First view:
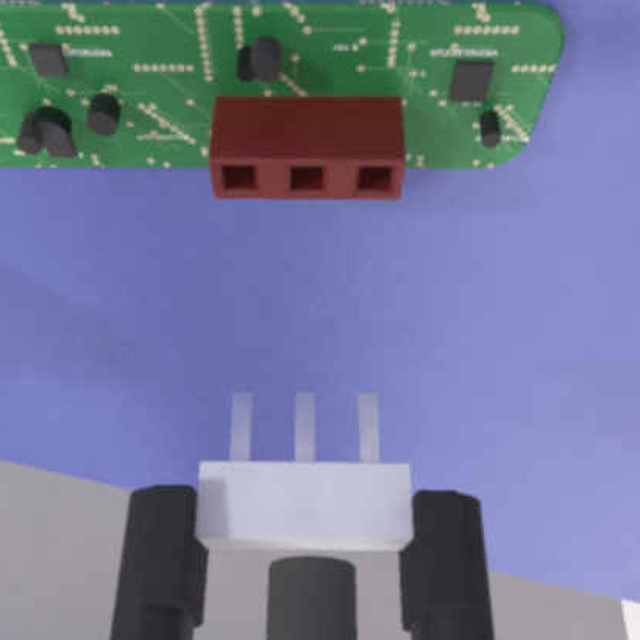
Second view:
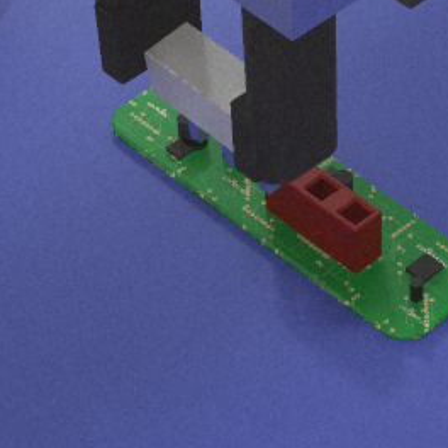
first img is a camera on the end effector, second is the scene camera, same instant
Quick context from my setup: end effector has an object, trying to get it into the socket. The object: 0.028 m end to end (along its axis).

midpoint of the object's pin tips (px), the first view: [305, 396]
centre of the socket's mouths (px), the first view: [306, 181]
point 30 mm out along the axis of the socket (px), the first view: [303, 326]
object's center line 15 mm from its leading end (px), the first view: [304, 471]
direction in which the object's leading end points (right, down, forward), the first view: [0.01, -0.93, 0.36]
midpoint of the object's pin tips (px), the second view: [235, 160]
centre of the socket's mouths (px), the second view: [321, 187]
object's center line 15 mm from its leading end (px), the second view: [227, 116]
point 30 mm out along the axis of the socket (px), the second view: [319, 97]
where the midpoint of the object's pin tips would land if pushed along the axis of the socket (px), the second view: [241, 244]
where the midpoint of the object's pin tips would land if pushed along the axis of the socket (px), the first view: [307, 276]
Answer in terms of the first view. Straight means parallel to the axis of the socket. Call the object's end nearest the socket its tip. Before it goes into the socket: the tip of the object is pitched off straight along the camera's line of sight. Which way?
Toward the lens
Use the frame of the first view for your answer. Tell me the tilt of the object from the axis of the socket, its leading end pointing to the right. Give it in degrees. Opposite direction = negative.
-1
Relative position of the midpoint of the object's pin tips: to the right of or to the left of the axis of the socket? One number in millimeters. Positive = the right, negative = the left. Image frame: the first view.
0.5
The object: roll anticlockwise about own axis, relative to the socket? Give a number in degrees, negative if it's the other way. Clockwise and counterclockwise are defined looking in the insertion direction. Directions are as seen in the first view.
-1
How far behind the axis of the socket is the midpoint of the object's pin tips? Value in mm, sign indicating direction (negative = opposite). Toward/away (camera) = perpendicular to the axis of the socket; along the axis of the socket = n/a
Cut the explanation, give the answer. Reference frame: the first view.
27.9
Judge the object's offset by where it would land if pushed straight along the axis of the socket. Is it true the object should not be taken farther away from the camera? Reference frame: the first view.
Yes
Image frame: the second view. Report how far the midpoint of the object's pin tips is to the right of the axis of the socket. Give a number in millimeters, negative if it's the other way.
-20.8
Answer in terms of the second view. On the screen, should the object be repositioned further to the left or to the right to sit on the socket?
It should be repositioned further to the right.
